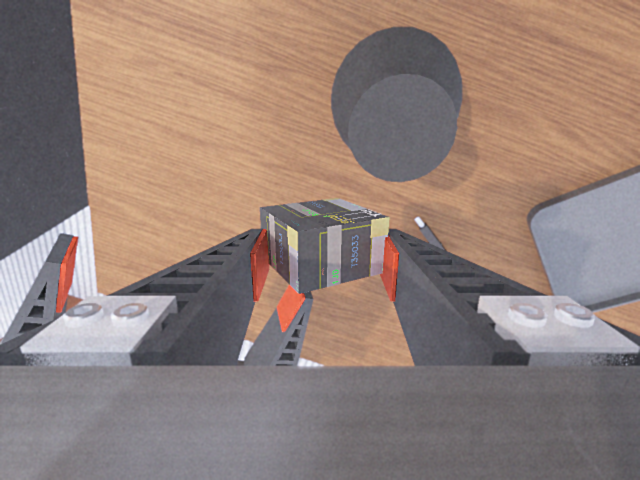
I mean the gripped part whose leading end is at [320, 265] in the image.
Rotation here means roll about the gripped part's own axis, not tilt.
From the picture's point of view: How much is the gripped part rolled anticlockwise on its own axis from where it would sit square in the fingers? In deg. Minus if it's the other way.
+28.2
